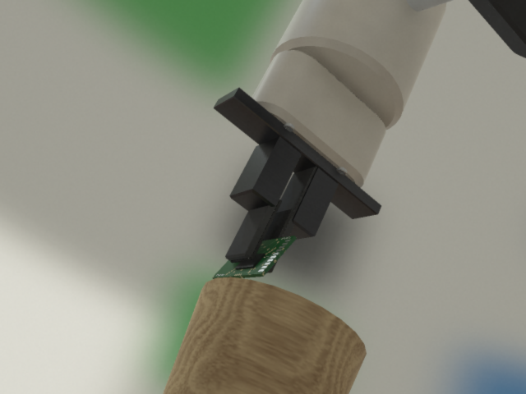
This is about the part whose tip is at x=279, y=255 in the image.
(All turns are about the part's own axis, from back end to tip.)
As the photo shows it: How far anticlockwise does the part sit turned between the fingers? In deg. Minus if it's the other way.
-16.2
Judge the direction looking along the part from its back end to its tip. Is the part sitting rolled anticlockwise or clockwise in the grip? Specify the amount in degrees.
Anticlockwise, 16.2°
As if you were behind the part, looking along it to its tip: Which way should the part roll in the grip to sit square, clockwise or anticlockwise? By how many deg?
Clockwise, 16.2°
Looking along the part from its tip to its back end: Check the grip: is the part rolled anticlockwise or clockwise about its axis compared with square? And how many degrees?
Clockwise, 16.2°
